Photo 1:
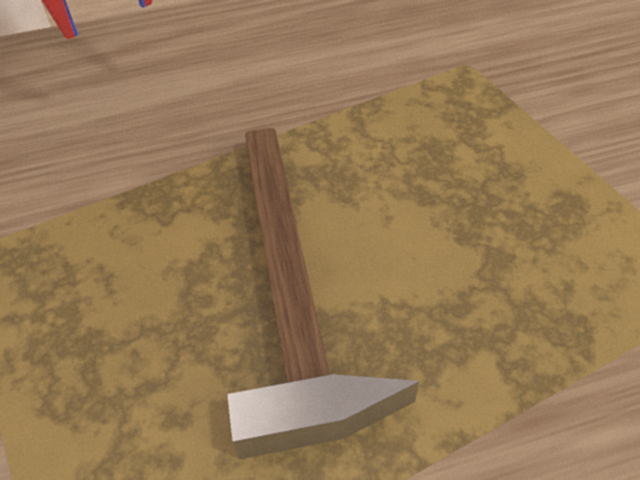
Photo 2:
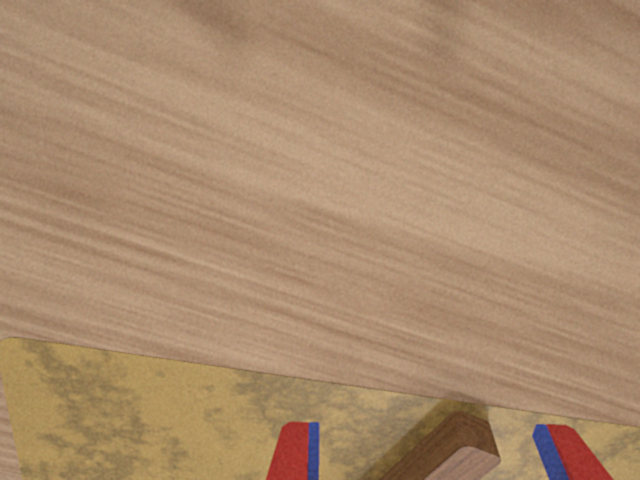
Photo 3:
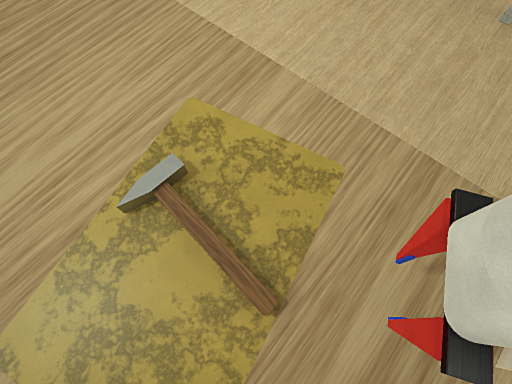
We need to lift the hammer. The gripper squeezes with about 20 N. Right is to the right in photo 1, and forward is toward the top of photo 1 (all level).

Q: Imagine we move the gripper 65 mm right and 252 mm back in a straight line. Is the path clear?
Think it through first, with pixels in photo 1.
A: Path of the gripper's tip: [110, 20] to [137, 338]
Height above the table: 79 mm to 79 mm
Nothing is in the way.
Answer: Yes.
